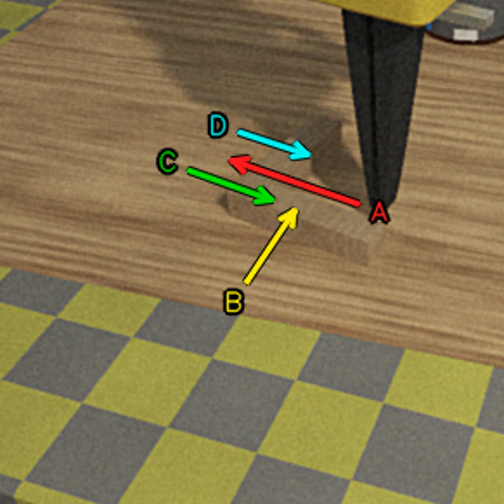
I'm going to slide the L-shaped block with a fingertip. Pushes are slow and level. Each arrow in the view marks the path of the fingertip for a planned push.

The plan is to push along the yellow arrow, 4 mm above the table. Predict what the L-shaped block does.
It slides along with almost no turn.
